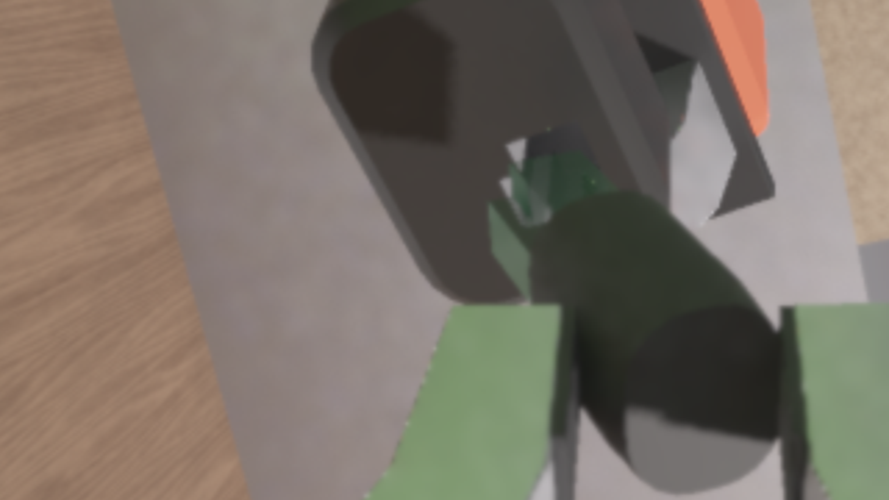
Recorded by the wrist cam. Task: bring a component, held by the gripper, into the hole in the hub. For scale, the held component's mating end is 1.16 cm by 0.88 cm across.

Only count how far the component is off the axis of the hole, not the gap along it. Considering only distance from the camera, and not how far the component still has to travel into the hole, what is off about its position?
It is too close to the camera
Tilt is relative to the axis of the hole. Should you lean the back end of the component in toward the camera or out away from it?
away
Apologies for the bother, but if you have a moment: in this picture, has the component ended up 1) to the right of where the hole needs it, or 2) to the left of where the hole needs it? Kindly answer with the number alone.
2
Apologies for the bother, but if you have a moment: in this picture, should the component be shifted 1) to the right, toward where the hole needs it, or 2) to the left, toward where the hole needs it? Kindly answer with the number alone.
1
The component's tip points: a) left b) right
a
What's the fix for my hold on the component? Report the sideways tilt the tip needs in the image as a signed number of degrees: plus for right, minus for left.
20.4°
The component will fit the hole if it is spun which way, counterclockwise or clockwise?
counterclockwise
